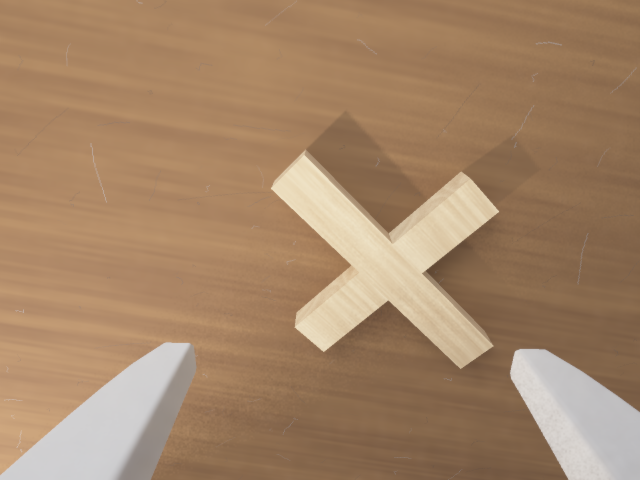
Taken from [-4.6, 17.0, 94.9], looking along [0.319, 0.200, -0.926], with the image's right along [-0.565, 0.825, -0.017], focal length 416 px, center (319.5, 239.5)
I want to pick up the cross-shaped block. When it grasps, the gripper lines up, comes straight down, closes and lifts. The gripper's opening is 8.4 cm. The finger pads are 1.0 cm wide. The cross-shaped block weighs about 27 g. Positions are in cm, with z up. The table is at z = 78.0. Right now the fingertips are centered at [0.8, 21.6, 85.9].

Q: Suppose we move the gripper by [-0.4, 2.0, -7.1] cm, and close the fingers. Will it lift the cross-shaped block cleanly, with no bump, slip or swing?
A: Yes
